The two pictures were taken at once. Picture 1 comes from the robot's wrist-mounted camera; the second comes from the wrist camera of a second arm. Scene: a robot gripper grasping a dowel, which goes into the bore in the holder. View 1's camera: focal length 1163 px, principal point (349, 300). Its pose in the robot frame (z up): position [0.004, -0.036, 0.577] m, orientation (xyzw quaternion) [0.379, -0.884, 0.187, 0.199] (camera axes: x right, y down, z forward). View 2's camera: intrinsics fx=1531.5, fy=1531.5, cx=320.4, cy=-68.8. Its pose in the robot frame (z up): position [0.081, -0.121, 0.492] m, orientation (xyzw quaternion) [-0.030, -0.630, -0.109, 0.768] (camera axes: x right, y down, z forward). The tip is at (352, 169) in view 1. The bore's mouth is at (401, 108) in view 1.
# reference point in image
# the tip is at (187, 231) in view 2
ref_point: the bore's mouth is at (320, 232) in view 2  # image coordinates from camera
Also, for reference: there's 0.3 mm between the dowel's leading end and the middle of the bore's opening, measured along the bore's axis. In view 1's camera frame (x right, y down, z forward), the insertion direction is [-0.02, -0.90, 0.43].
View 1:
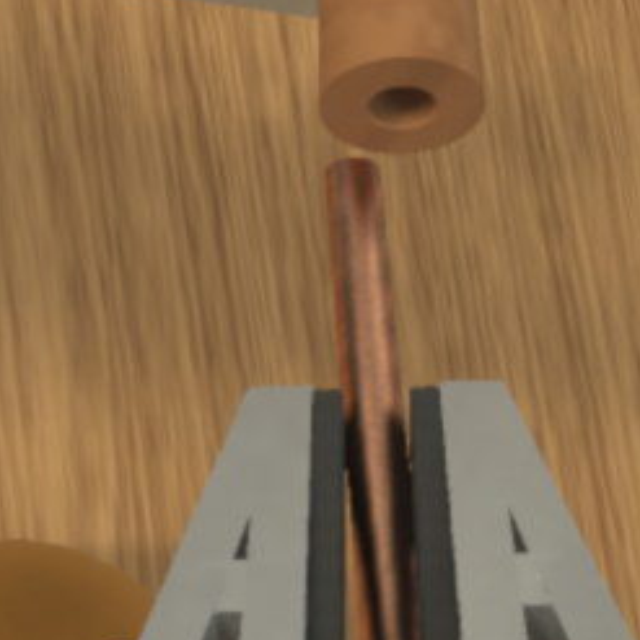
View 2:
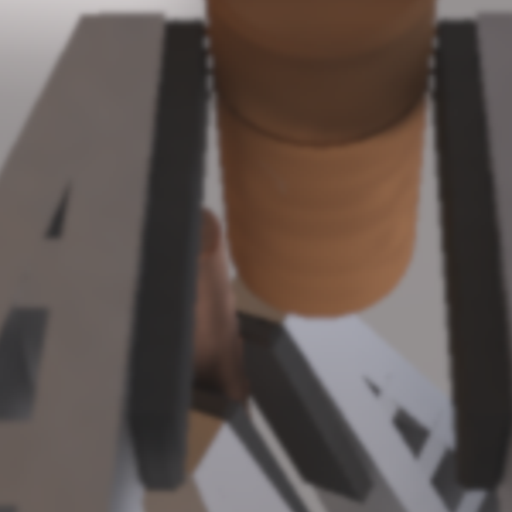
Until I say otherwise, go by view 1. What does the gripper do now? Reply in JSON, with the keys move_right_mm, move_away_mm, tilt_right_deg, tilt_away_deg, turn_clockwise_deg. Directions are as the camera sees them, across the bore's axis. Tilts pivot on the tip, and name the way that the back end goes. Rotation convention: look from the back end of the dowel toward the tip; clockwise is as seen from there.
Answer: {"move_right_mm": 3.7, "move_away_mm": -7.3, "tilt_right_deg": -3, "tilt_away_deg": 0, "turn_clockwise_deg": 0}
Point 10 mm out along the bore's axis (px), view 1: (407, 234)
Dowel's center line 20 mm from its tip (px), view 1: (373, 420)
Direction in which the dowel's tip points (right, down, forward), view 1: [-0.07, -0.90, 0.43]
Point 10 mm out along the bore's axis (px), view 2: (320, 309)
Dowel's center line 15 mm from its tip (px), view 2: (207, 332)
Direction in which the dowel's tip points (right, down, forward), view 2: [-0.02, -0.62, -0.79]
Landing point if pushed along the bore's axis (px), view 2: (187, 229)
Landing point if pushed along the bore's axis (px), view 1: (352, 166)
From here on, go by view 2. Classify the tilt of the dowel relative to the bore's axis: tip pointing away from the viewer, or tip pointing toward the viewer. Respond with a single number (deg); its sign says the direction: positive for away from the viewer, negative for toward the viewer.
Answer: -3
